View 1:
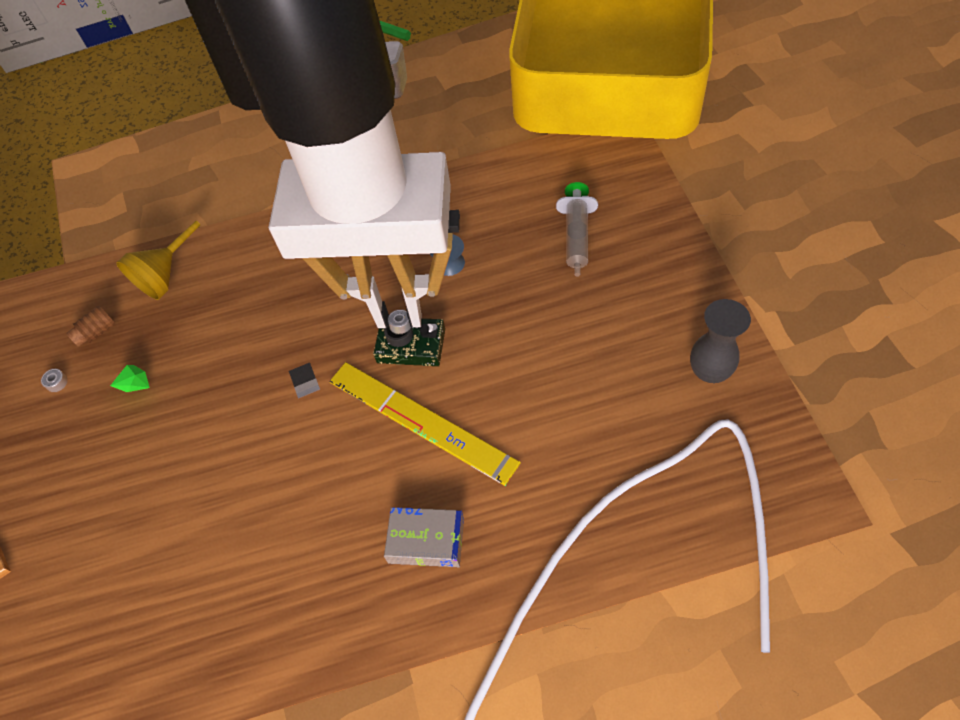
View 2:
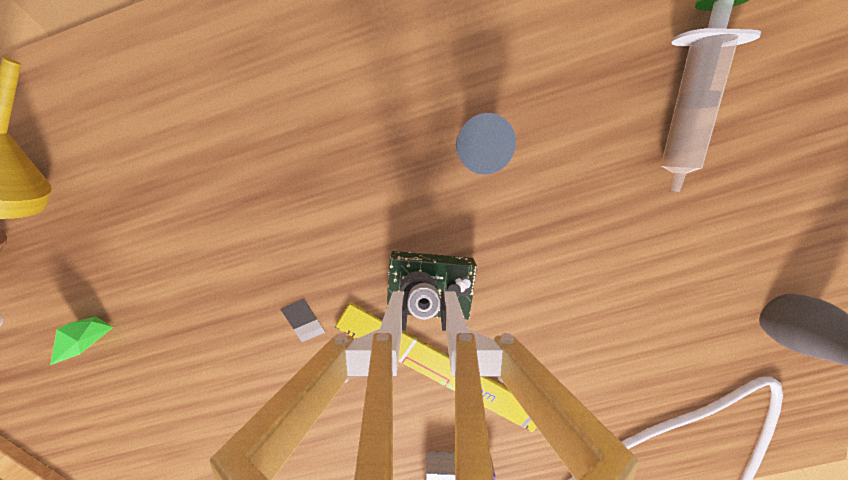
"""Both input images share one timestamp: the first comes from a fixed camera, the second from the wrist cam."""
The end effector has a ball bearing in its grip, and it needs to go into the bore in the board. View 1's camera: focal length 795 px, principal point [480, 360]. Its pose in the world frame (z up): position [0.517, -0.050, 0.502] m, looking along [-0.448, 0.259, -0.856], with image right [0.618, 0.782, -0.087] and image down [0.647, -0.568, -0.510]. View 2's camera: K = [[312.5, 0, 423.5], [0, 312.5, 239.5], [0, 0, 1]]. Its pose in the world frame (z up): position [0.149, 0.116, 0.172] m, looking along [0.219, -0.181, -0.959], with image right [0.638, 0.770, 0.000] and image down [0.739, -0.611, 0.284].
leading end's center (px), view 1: [400, 325]
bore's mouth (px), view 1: [397, 328]
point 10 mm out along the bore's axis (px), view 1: [395, 320]
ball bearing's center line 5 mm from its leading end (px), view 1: [399, 320]
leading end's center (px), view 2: [423, 298]
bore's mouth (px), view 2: [418, 295]
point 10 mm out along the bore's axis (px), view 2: [417, 305]
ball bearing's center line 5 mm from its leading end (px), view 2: [423, 301]
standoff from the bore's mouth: 3.8 mm
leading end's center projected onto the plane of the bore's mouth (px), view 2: [423, 295]
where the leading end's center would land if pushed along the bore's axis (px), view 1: [401, 327]

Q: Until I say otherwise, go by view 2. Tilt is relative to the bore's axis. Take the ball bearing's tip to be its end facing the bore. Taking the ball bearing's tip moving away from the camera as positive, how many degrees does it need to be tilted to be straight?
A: -7°

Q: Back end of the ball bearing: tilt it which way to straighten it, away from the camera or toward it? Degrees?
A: Away from the camera, 7°
